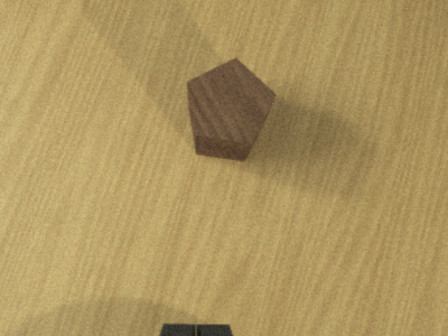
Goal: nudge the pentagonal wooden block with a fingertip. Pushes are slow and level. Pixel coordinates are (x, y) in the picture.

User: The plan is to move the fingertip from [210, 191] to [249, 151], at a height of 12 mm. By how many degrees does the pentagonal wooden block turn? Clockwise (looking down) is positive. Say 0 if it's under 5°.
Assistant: -23
